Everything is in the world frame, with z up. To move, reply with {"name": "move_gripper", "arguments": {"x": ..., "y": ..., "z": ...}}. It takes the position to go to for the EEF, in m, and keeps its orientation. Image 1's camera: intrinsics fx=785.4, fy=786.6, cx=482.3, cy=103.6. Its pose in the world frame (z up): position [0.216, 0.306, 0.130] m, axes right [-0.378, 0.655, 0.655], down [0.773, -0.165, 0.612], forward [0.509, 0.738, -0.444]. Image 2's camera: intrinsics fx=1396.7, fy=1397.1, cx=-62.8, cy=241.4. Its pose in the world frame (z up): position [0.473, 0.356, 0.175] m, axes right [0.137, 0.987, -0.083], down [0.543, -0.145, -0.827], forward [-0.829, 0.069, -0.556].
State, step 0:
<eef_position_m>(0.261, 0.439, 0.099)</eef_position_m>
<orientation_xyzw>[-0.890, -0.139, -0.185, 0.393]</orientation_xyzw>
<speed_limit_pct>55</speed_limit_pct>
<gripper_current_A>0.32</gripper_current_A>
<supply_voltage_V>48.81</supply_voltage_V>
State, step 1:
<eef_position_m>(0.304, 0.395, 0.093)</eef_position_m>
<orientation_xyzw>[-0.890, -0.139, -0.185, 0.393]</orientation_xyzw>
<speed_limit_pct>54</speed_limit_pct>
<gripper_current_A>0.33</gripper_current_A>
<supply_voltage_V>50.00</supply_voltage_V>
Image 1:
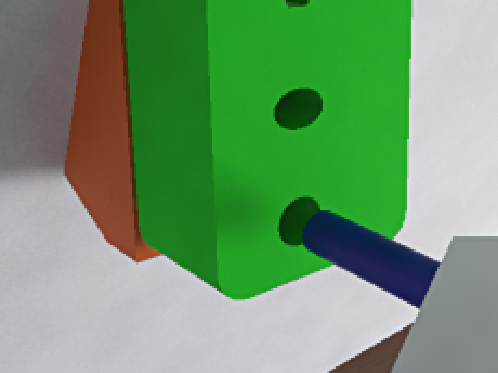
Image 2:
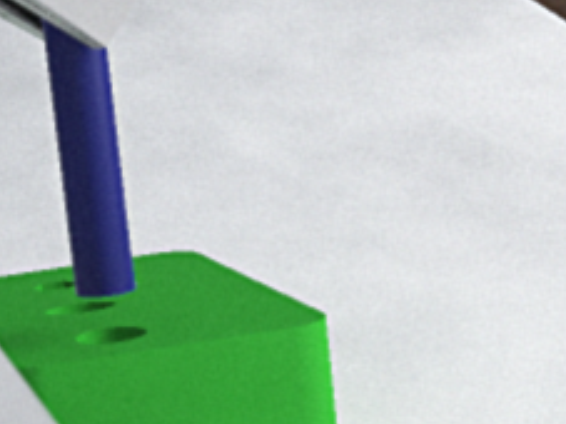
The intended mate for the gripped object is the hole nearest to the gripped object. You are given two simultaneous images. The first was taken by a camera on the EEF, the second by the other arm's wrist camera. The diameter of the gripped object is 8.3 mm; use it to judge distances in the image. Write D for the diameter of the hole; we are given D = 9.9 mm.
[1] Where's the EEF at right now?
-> (0.304, 0.395, 0.093)
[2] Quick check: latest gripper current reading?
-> 0.33 A
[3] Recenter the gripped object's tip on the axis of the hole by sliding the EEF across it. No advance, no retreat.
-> {"name": "move_gripper", "arguments": {"x": 0.304, "y": 0.395, "z": 0.093}}
